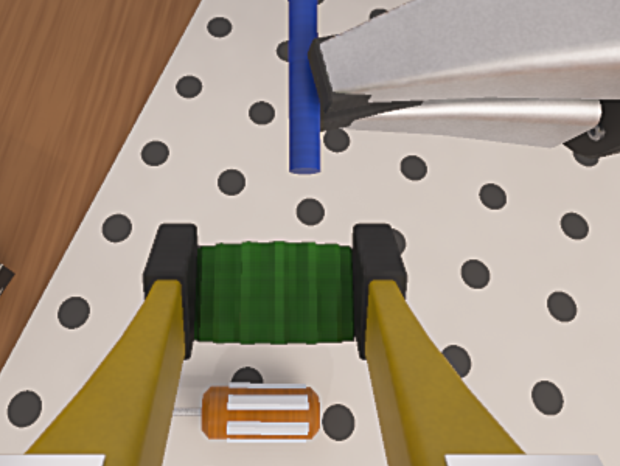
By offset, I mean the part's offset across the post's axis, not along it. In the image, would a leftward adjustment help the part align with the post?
No
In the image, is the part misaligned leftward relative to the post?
Yes
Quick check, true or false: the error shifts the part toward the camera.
True
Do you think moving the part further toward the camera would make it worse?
Yes
